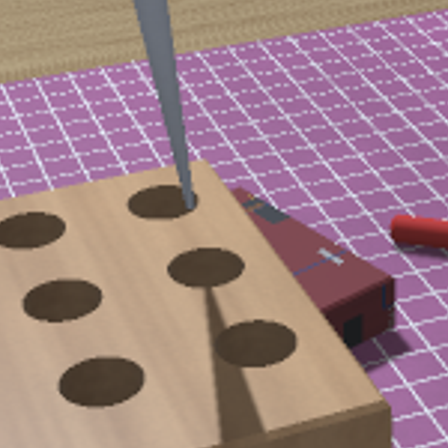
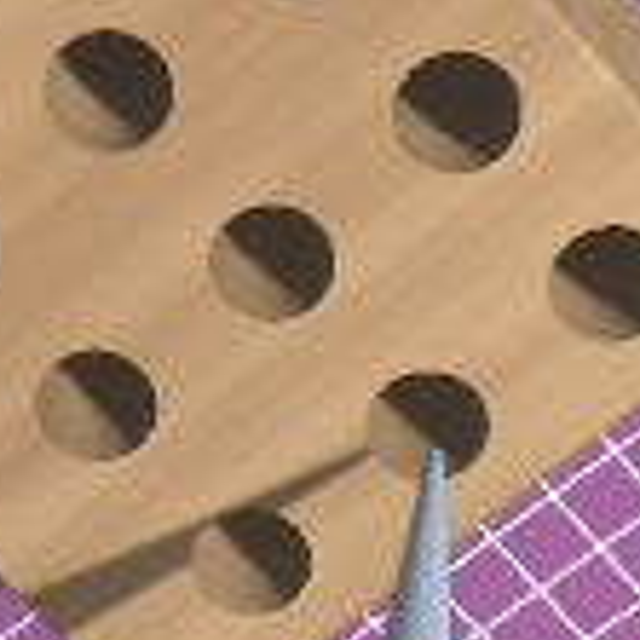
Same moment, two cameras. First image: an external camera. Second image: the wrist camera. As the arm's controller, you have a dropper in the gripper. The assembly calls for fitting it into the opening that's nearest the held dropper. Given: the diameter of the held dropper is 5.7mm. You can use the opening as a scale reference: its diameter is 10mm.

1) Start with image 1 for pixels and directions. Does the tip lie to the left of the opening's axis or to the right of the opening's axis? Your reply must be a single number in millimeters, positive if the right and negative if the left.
-2
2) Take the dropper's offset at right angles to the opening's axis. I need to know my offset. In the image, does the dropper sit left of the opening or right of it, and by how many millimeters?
Left of it, 2 mm
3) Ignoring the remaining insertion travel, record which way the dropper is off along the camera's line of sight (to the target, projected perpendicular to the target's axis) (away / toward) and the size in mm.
Away, 1 mm
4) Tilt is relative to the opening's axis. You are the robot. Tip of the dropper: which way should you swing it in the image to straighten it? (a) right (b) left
b
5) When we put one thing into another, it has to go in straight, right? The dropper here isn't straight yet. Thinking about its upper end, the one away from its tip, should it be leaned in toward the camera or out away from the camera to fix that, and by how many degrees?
Out away from the camera, 2 degrees.
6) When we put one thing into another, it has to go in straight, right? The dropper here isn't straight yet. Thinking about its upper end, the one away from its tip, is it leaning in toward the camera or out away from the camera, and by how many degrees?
In toward the camera, 2 degrees.
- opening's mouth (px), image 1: (206, 267)
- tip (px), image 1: (190, 207)
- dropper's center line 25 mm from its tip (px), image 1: (157, 33)
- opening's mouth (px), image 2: (427, 426)
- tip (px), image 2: (434, 454)
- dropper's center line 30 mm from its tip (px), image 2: (418, 622)
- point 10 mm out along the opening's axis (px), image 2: (433, 484)
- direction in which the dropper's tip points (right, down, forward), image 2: [0.12, -0.26, 0.96]
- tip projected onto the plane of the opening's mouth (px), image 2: (429, 406)
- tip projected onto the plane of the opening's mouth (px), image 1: (193, 264)
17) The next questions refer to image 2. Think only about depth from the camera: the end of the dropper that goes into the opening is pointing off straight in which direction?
Away from the camera
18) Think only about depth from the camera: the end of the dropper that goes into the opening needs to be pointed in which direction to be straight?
Toward the camera
